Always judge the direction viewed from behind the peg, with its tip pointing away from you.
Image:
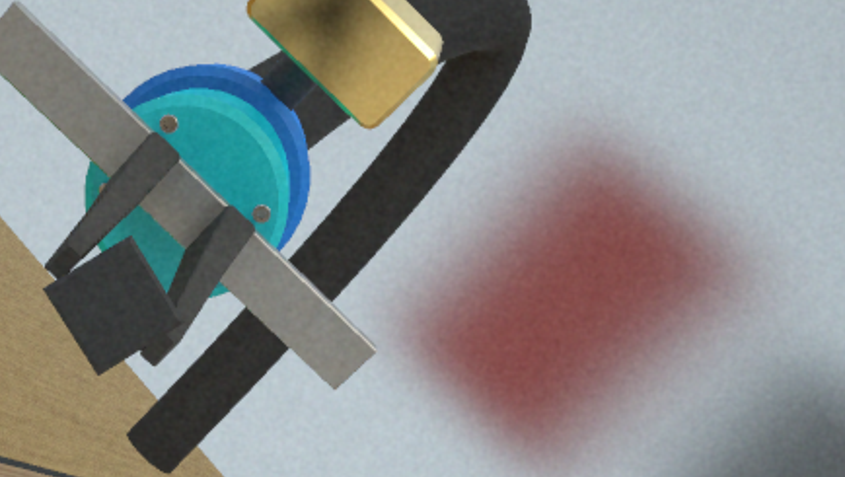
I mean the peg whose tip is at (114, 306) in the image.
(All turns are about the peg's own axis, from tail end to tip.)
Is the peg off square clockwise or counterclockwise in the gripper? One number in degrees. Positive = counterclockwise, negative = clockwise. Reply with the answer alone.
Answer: 16
